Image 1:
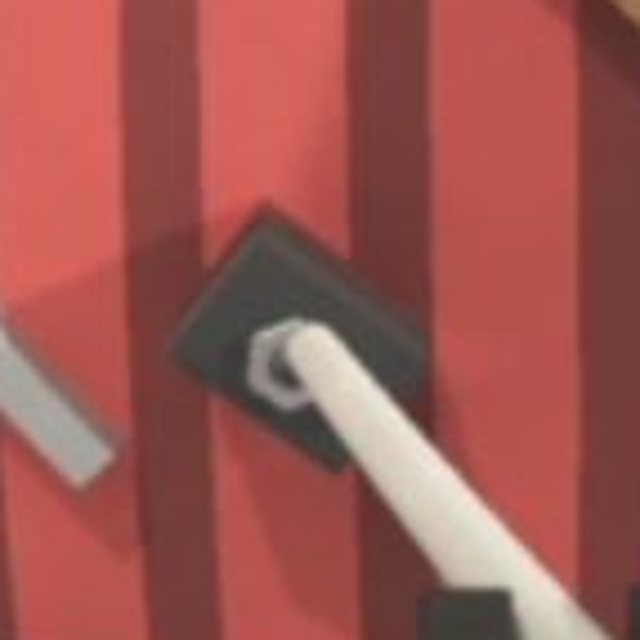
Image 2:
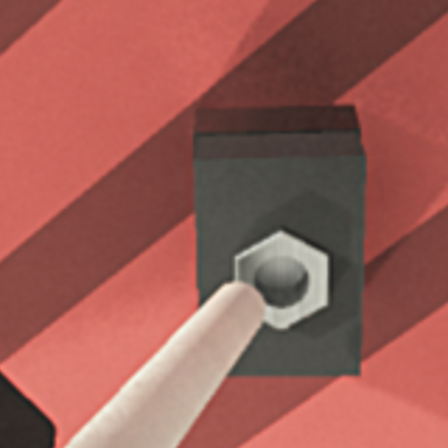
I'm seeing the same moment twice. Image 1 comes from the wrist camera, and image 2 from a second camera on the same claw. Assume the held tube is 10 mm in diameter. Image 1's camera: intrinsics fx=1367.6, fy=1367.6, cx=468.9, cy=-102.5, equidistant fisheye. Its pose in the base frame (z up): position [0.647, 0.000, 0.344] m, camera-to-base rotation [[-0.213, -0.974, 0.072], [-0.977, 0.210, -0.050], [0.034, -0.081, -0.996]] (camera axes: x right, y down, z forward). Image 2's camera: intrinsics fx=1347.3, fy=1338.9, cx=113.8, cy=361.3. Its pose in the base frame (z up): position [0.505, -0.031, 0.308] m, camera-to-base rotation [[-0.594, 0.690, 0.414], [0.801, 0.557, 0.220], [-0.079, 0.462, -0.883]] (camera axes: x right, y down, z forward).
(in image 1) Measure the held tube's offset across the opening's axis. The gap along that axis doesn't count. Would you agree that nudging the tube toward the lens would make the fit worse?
Yes
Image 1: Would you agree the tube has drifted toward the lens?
Yes
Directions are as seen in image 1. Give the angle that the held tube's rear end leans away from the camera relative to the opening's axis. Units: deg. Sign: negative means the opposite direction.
-1.3
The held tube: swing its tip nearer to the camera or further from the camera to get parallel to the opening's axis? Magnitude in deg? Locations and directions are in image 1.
1.3° nearer
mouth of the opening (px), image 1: (292, 366)
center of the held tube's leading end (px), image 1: (311, 349)
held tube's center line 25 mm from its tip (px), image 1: (342, 389)
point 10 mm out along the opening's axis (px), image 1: (291, 382)
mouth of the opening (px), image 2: (281, 282)
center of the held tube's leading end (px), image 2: (238, 309)
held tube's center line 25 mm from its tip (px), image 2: (216, 335)
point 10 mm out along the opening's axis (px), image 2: (283, 299)
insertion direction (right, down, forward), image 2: [0.08, -0.38, 0.92]
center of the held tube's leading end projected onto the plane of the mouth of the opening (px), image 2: (238, 289)
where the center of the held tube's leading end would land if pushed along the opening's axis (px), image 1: (311, 333)
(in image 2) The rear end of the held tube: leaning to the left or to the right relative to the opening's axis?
left
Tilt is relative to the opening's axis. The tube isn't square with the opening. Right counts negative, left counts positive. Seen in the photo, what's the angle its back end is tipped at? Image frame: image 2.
7.9°
